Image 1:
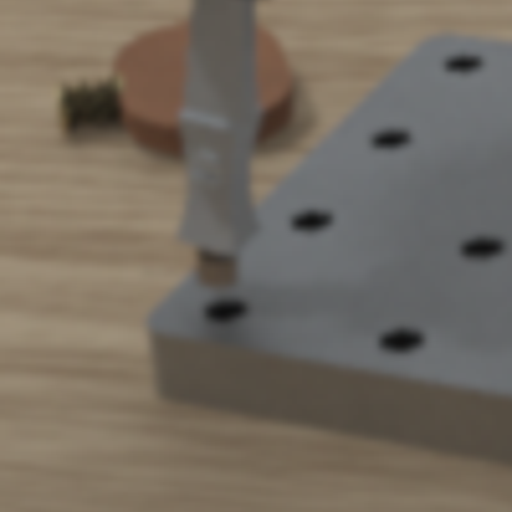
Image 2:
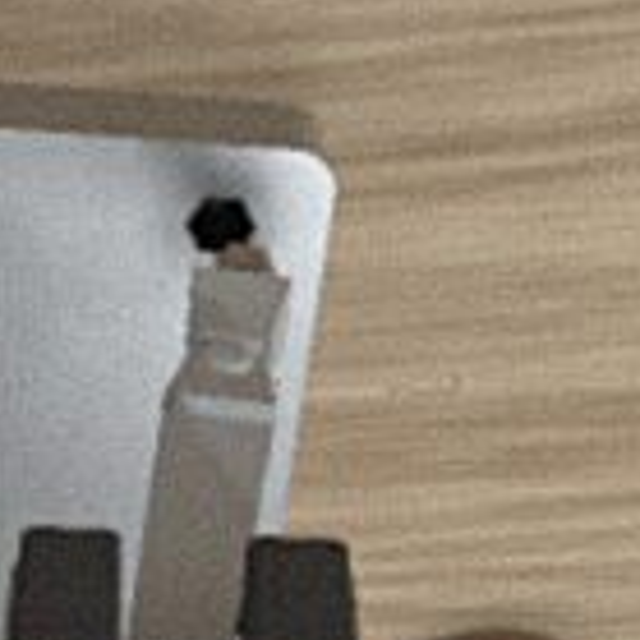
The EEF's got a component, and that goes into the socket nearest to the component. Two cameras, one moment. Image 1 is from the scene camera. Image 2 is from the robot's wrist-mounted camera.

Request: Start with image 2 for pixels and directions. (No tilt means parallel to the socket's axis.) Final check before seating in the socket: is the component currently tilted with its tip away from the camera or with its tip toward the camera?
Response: It is tilted with its tip 2° toward the camera.

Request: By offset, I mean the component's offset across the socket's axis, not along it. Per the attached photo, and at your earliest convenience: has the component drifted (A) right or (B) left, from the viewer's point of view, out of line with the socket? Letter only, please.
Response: A

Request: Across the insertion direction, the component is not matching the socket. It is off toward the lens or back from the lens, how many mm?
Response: Back from the lens, 3.6 mm.

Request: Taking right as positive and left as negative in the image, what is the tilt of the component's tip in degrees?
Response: 7°

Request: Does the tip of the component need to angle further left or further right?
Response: Further left
